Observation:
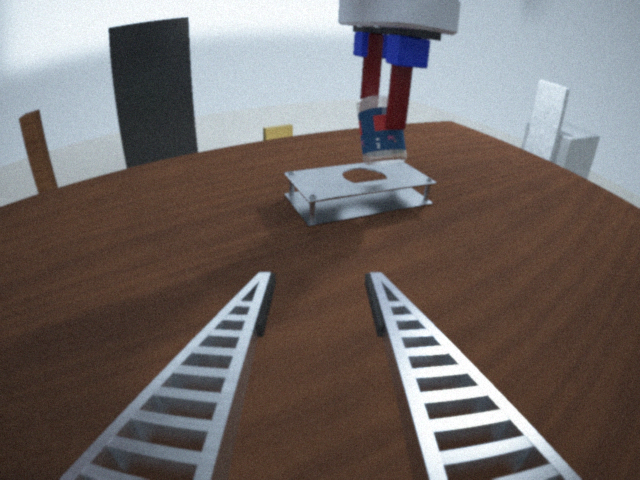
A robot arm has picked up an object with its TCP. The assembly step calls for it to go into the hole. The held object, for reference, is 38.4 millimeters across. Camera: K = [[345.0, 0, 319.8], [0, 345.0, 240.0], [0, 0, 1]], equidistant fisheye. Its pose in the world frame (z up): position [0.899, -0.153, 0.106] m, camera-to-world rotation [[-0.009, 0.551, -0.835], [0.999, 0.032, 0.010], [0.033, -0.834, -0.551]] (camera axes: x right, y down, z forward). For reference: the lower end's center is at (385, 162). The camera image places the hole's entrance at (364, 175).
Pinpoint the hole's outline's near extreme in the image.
(363, 184)
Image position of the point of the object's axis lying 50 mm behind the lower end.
(378, 107)
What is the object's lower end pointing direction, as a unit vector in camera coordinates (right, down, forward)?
[0.11, 0.99, 0.11]
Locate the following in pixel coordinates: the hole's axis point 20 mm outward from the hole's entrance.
(366, 155)
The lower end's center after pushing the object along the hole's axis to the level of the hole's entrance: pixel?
(382, 182)
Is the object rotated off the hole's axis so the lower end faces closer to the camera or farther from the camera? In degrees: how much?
Closer, 25°
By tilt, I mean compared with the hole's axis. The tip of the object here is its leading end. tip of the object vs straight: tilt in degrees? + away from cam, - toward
-25°
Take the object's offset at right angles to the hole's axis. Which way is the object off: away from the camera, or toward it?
toward
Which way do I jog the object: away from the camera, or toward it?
away
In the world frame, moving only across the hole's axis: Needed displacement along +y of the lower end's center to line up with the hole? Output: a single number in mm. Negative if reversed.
-15.2
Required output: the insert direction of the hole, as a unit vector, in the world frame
[0.00, 0.00, -1.00]
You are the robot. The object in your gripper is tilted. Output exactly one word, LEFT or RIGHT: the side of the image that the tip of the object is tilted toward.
RIGHT
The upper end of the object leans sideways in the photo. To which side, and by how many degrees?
Left, 13°
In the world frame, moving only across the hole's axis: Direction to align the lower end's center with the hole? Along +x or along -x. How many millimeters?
Hard to tell from this view: somewhere between 15.0 mm -x and 5.0 mm -x. A closer look or another angle would help.
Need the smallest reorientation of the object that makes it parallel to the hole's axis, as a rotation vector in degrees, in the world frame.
[-9, 27, 0]
